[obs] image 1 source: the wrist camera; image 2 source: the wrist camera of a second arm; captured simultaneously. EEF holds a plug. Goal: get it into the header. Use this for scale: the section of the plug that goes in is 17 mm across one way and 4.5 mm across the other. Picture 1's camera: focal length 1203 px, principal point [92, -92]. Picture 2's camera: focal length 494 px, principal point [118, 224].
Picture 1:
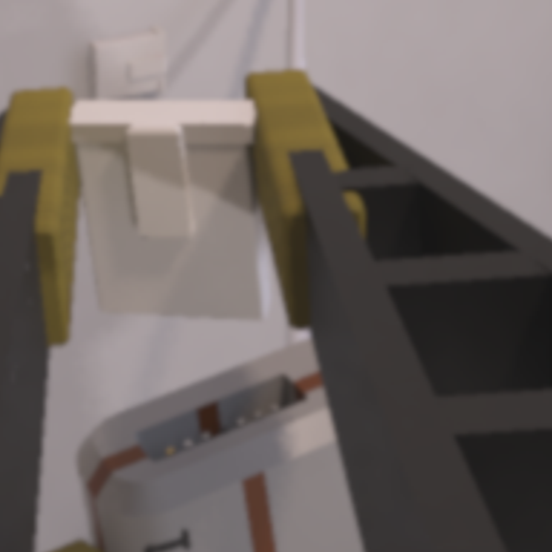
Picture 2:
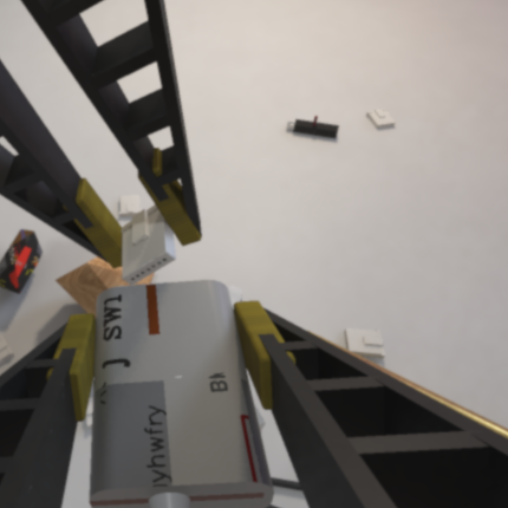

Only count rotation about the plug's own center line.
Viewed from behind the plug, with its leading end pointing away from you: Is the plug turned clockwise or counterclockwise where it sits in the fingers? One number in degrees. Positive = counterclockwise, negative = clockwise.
-15

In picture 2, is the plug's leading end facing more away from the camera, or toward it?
Toward

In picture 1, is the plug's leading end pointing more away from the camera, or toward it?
Away

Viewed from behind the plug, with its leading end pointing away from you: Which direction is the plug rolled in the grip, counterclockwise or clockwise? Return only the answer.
Clockwise

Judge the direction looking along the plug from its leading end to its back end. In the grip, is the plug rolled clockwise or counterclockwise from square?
Counterclockwise
